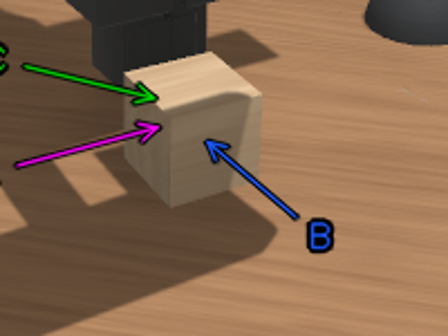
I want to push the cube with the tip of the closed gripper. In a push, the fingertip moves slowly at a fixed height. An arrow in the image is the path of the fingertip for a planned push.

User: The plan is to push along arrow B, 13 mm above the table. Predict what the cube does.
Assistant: It slides along with almost no turn.
